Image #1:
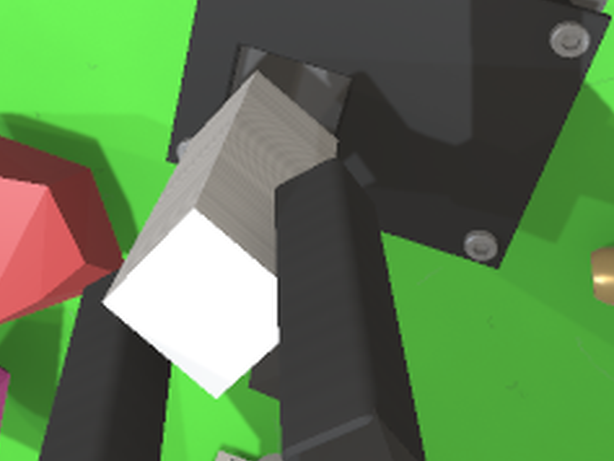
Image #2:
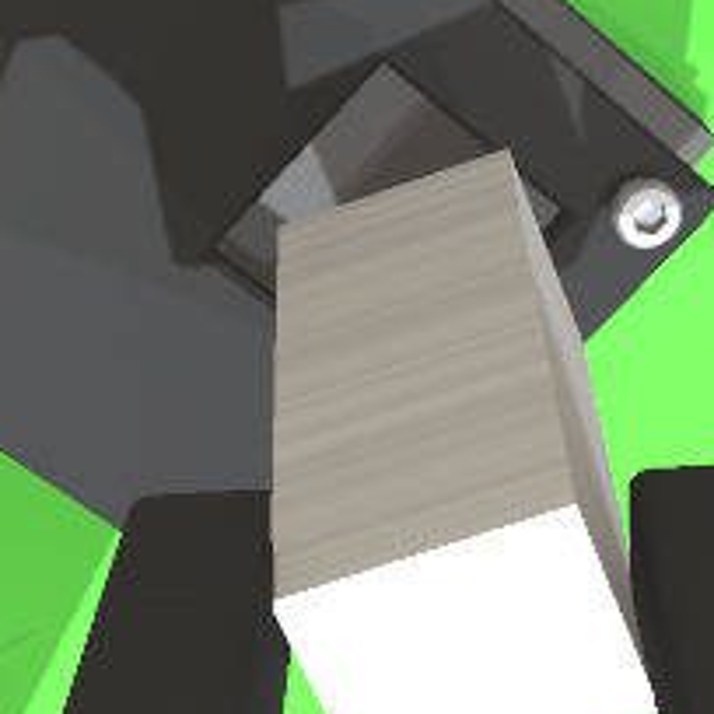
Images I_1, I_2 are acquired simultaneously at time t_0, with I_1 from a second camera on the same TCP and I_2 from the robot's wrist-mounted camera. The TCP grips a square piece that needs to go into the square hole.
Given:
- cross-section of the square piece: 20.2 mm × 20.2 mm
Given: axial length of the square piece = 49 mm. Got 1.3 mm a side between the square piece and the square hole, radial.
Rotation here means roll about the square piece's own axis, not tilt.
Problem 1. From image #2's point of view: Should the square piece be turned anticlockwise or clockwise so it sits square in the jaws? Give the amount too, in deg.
clockwise, 16.8°
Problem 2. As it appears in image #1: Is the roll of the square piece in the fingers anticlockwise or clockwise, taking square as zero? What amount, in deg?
anticlockwise, 16.8°
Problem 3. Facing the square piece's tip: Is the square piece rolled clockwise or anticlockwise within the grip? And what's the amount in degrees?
clockwise, 16.8°
